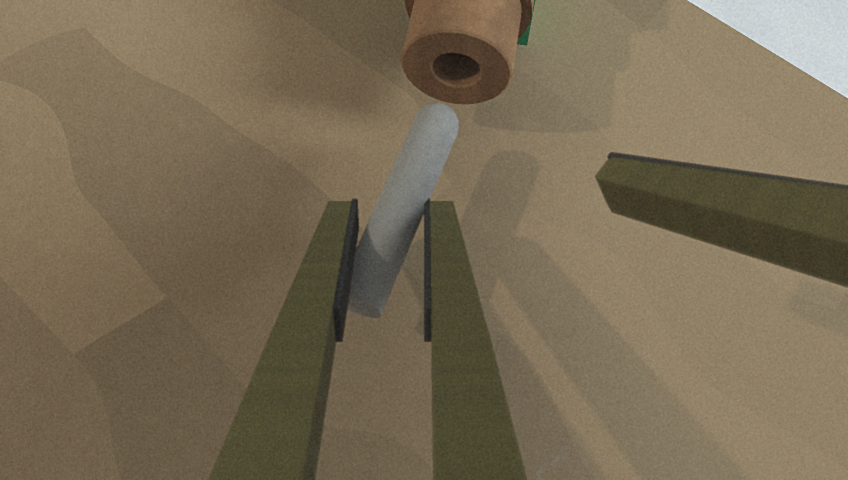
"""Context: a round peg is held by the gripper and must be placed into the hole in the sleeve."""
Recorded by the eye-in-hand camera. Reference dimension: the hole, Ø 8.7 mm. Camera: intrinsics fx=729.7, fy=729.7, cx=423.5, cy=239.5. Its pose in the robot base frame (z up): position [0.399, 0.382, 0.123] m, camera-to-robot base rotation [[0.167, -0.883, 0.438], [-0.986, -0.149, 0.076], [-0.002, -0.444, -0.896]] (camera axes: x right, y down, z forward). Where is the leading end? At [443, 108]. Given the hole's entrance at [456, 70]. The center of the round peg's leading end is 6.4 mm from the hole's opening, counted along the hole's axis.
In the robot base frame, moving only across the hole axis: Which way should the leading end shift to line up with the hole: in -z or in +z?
+z
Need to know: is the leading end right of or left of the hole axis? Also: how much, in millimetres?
1 mm left
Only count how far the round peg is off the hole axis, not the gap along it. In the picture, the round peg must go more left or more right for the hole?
More right
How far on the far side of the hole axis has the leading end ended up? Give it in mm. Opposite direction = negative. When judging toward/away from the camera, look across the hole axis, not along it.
3
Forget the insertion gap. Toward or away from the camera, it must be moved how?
Toward the camera
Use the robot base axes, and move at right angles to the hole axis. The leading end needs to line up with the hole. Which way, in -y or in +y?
-y
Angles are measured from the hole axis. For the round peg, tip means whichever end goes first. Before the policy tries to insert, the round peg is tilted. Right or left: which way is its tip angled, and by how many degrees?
Right, 11 degrees
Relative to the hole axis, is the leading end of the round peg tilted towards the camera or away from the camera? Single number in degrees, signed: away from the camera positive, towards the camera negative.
-3
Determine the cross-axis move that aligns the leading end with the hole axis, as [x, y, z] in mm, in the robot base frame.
[0.0, -1.1, 2.9]
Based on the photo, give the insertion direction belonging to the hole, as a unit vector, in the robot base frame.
[1.00, 0.00, 0.00]
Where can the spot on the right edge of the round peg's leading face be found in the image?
[453, 111]
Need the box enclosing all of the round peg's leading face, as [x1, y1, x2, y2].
[434, 101, 453, 115]
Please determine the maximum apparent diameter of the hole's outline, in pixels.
48
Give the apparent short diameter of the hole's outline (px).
31
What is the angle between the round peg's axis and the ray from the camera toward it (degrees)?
57
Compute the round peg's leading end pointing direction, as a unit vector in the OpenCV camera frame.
[0.35, -0.85, 0.39]
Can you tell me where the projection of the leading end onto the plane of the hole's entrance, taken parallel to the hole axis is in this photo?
[449, 80]
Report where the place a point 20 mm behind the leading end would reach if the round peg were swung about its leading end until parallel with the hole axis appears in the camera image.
[425, 205]
